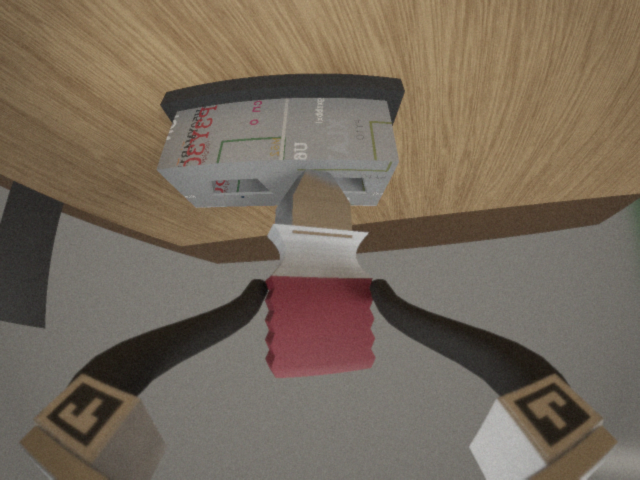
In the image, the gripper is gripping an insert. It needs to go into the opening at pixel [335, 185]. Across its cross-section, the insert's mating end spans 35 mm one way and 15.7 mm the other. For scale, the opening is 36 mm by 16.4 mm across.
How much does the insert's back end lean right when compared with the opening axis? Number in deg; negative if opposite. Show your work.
Tip at x=316, y=174
50 mm back along its center line: x=318, y=279
If it were straight, that would be at x=315, y=279
The difference has a component of 2.2 px right
At about 2.4 px/mm, that's 2.2 / 2.4 = 0.9 mm
Its back end leans asin(0.9 / 50) = 1° that way, so its tip points left
=> 1
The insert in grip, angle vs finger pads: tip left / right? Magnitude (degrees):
left, 1°
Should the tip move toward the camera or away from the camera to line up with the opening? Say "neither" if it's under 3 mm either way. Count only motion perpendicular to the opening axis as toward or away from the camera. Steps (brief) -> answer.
Tip at x=316, y=174, opening at x=335, y=185
Gap along the axis ≈ 2.8 mm
Pushed straight in, it lands at x=316, y=169
Its miss has a component of 16.8 px toward the camera
Scale that way ≈ 0.96 px/mm
Offset = 16.8 / 0.96 = 17.5 mm
=> away
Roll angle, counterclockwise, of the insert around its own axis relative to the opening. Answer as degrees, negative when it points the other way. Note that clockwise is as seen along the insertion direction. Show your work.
Across its tip, its midline runs from x=301, y=171 to x=330, y=176
Matched to the opening, that would run from x=300, y=174 to x=331, y=174
So it's rolled about 19° clockwise
=> -19
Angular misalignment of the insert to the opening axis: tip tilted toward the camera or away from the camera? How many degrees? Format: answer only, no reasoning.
0°
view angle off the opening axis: 62°
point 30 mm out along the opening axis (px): x=337, y=238
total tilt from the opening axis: 1°
